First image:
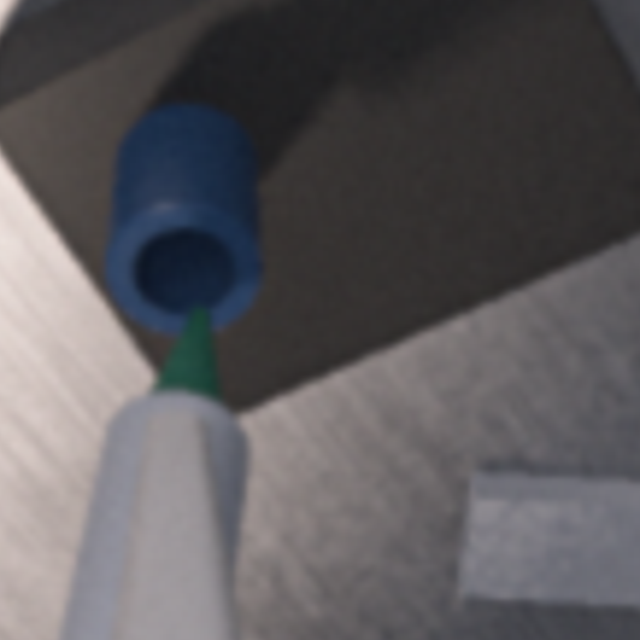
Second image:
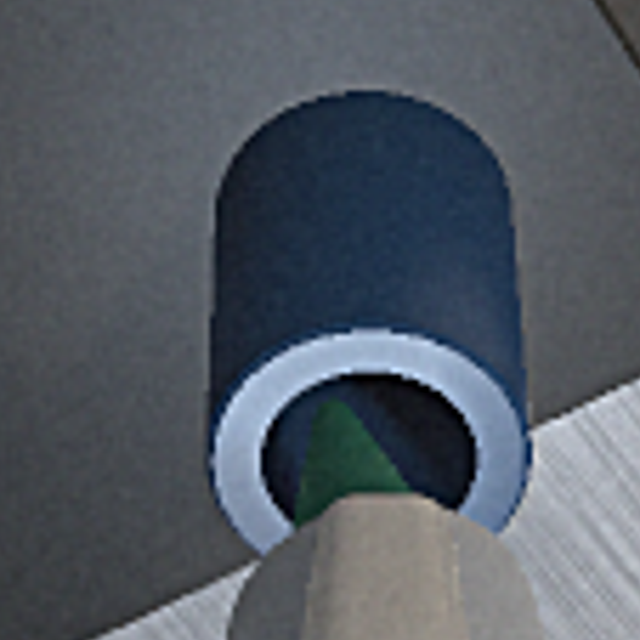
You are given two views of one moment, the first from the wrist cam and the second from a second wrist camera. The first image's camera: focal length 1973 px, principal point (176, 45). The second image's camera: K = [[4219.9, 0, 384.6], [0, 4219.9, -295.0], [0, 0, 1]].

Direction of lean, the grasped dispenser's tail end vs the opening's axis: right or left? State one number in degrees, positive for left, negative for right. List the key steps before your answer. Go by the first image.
Tip at (201, 315)
10 mm back along its center line: (190, 376)
If it were straight, that would be at (200, 369)
The difference has a component of 10.3 px left
At about 9.67 px/mm, that's 10.3 / 9.67 = 1.1 mm
Its tail end leans asin(1.1 / 10) = 6° that way, so its tip points right
=> 6
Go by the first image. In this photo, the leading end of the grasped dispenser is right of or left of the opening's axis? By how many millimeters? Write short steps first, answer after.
Tip at (201, 315), opening at (184, 272)
Gap along the axis ≈ 2.0 mm
Pushed straight in, it lands at (201, 305)
Its miss has a component of 17.8 px right
Scale that way ≈ 9.23 px/mm
Offset = 17.8 / 9.23 = 1.9 mm
=> 1.9 mm right
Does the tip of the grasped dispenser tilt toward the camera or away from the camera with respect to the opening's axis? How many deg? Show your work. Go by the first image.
Tip at (201, 315)
10 mm back along its center line: (190, 376)
If it were straight, that would be at (200, 369)
The difference has a component of 8.1 px away from the camera
At about 7.91 px/mm, that's 8.1 / 7.91 = 1.0 mm
Its tail end leans asin(1.0 / 10) = 6° that way, so its tip points toward the camera
=> 6° toward
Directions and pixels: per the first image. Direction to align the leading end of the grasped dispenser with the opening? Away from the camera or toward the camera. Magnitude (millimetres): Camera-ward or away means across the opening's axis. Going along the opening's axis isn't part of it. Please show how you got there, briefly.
The first image: tip at (201, 315), opening at (184, 272)
The second image: tip at (332, 417), opening at (369, 461)
Let g be the gap along the axis, d the offset away from the first image's camera, and s the offset to the right in the first image
s ≈ 1.9 mm
In the first image it looks 4.6 mm out along the axis: 0.54 g + 0.84 d - 0.01 s = 4.6
In the second image it looks -2.3 mm out along the axis: 0.59 g - 0.81 d - 0.02 s = -2.3
Solving: g = 2.0 mm, d = 4.2 mm
=> 4.2 mm toward
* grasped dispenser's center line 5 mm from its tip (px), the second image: (344, 466)
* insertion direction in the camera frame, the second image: [-0.02, -0.44, 0.90]
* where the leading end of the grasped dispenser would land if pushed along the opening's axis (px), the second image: (332, 394)
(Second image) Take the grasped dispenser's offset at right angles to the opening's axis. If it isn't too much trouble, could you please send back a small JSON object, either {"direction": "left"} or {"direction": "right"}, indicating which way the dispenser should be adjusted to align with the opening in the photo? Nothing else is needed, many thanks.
{"direction": "right"}
